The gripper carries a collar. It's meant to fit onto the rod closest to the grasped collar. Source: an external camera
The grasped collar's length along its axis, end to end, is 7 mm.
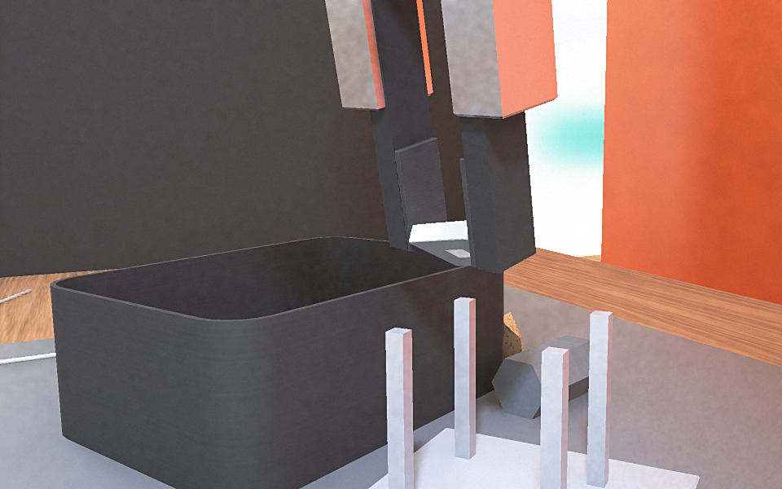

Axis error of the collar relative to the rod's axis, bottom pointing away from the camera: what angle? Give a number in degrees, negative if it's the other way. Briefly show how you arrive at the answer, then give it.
If it were straight, the collar would be seen about 81° from end-on
It's seen about 105° from end-on
Its top leans 105 - 81 = 24° farther from the camera, so its bottom points closer to the camera
=> -24

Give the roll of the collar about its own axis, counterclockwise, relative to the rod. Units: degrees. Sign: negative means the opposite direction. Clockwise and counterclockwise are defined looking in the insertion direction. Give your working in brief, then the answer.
Across its bottom, its midline runs from [432, 254] to [491, 252]
Matched to the rod, that would run from [426, 250] to [497, 256]
So it's rolled about 19° clockwise
=> -19

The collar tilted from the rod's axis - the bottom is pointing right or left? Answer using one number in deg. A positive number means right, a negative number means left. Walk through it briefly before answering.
Bottom at [460, 253]
10 mm back along its center line: [465, 228]
If it were straight, that would be at [460, 227]
The difference has a component of 5.1 px right
At about 2.66 px/mm, that's 5.1 / 2.66 = 1.9 mm
Its top leans asin(1.9 / 10) = 11° that way, so its bottom points left
=> -11

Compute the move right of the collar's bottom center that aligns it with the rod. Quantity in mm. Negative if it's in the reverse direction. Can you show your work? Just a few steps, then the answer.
Bottom at [460, 253], rod at [465, 299]
Gap along the axis ≈ 18.3 mm
Pushed straight on, it lands at [461, 301]
Its miss has a component of 4.0 px left
Scale that way ≈ 2.63 px/mm
Offset = 4.0 / 2.63 = 1.5 mm
=> 1.5
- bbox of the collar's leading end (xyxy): [407, 238, 515, 266]
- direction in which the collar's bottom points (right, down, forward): [-0.21, 0.94, -0.25]
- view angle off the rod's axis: 78 deg
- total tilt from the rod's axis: 27 deg
